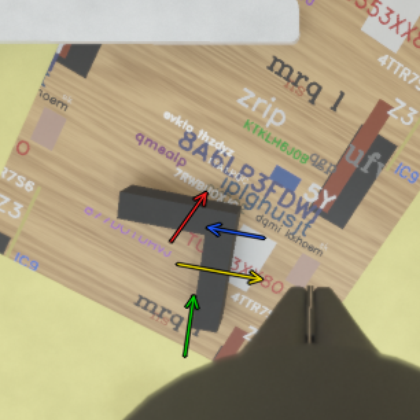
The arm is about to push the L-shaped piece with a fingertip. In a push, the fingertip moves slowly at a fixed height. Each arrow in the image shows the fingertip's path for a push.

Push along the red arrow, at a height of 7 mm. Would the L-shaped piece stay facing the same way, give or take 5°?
No
